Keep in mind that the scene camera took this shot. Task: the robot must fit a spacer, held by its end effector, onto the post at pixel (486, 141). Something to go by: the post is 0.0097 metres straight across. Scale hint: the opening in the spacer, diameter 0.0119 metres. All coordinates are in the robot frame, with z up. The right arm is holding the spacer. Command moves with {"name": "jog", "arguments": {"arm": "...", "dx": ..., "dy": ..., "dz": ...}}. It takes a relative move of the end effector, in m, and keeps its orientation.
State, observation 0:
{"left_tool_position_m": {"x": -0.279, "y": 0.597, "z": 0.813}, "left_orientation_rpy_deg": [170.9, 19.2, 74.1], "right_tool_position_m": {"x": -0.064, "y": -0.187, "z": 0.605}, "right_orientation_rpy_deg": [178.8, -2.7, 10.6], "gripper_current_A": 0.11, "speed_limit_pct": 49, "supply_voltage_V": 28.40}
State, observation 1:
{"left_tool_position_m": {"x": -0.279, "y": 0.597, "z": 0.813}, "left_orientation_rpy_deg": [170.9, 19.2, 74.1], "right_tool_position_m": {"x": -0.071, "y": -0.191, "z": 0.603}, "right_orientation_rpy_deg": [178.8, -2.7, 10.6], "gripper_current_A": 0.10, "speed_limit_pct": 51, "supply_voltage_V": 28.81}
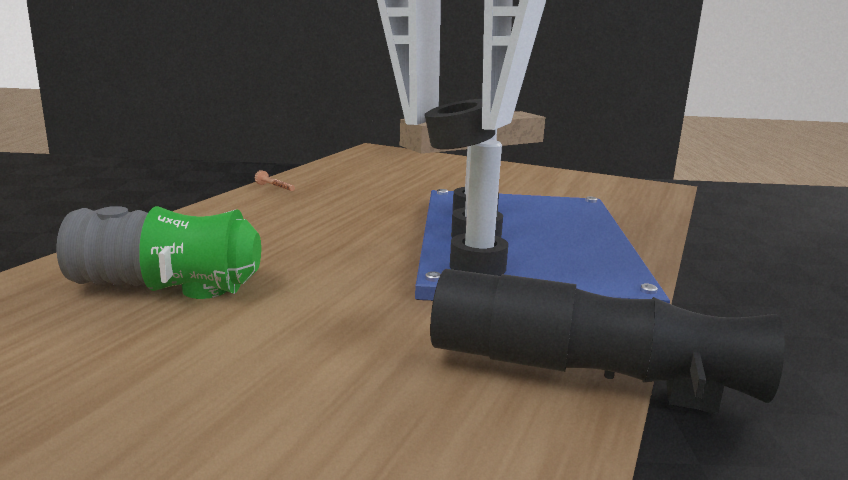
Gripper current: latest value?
0.10 A
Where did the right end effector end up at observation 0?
{"x": -0.064, "y": -0.187, "z": 0.605}
